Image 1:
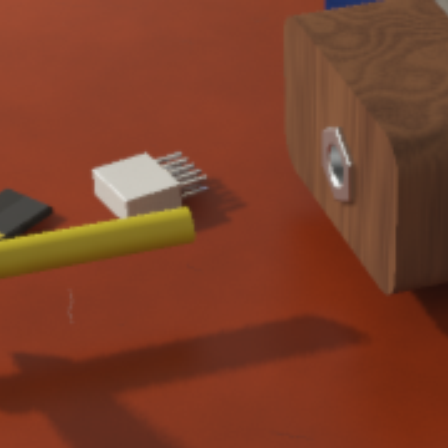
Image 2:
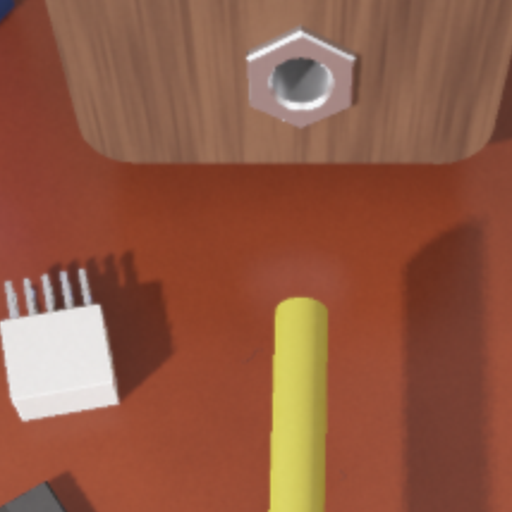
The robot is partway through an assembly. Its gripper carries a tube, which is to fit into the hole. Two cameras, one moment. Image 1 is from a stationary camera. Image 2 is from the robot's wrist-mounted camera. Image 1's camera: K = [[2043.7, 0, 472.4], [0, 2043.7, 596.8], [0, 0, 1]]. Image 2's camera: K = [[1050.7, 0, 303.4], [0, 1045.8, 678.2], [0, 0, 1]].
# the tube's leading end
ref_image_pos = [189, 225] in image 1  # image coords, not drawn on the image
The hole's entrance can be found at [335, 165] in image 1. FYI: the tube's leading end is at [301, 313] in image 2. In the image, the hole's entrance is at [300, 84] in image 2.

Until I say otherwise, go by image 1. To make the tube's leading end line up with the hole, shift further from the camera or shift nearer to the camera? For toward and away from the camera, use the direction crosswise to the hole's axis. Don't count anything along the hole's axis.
Nearer

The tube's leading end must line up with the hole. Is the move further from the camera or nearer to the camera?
Nearer

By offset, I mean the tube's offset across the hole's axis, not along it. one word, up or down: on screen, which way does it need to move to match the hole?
up
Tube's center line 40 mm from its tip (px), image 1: [32, 254]
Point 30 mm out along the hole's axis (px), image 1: [223, 186]
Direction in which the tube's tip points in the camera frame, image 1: [0.92, -0.24, 0.32]
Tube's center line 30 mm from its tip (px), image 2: [298, 472]
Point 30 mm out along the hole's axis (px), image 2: [301, 232]
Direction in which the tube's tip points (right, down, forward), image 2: [0.02, -0.97, 0.25]
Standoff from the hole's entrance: 39 mm
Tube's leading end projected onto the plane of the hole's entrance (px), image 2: [301, 123]
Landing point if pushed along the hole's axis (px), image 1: [335, 196]
